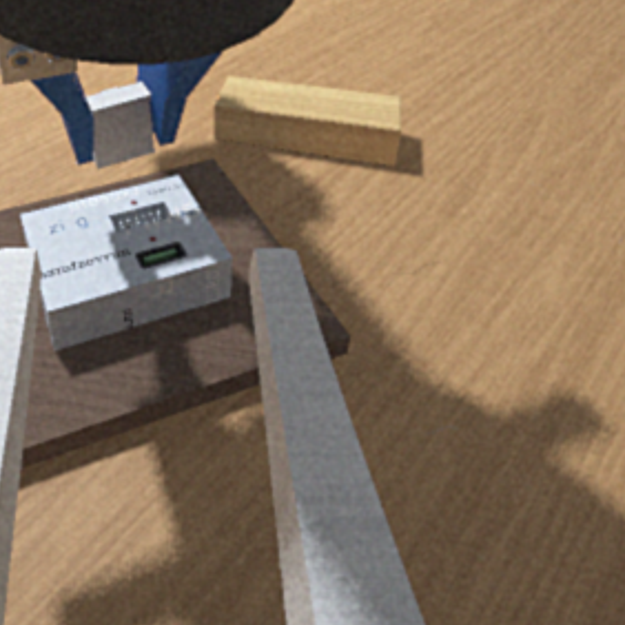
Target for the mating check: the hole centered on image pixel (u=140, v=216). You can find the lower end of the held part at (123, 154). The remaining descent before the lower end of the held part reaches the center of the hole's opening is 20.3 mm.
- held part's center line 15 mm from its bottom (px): (116, 113)
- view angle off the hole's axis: 49°
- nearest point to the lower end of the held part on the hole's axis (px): (137, 163)
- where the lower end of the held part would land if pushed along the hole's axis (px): (126, 206)
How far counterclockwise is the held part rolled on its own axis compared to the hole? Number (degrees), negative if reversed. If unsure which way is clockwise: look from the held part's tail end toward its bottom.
0
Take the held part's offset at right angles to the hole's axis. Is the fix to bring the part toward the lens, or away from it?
Toward the lens, 5.1 mm.
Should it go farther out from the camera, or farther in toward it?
Farther in toward the camera, 5.1 mm.
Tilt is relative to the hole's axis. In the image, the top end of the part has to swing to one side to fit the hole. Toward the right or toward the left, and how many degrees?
Toward the right, 4°
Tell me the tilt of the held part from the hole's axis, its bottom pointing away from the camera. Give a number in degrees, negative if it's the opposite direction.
1
